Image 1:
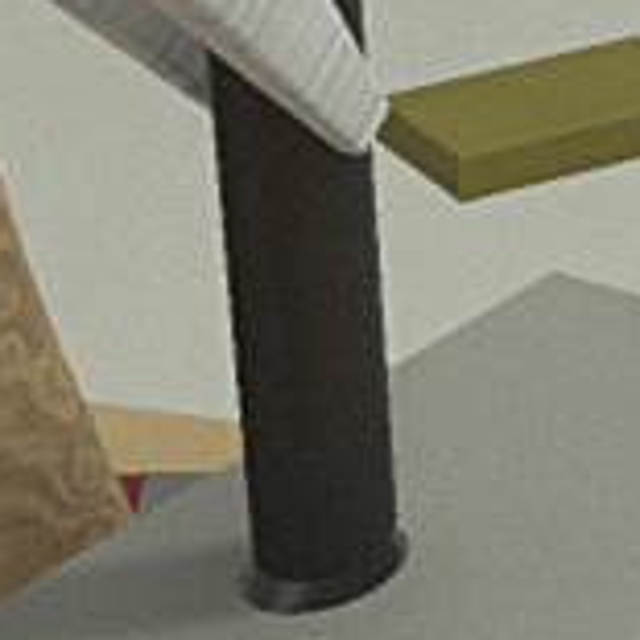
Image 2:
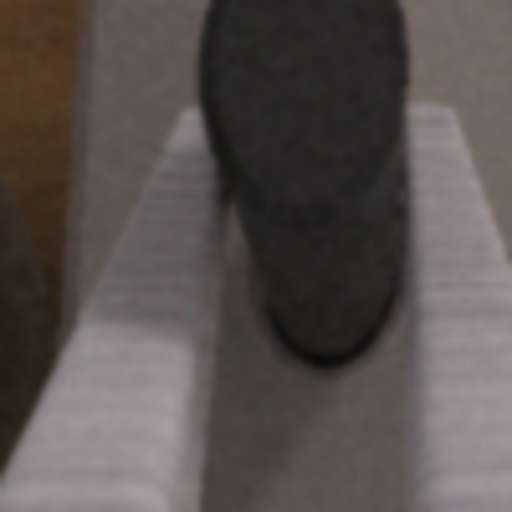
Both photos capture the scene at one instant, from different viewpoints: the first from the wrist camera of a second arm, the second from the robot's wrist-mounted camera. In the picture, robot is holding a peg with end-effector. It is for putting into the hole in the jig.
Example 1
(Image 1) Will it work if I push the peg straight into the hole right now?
Yes. It's lined up and straight, so guide it straight in.
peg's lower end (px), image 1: [326, 545]
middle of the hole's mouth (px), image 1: [324, 564]
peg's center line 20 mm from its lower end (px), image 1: [310, 353]
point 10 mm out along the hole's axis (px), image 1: [316, 470]
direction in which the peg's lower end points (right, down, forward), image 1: [0.10, 0.91, 0.39]
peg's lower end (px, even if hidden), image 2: [329, 249]
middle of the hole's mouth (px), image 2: [328, 257]
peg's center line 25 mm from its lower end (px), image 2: [323, 204]
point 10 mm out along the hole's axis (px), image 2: [326, 241]
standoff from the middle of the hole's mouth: 2 mm
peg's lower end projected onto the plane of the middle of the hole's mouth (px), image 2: [329, 252]
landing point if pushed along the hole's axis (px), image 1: [327, 563]
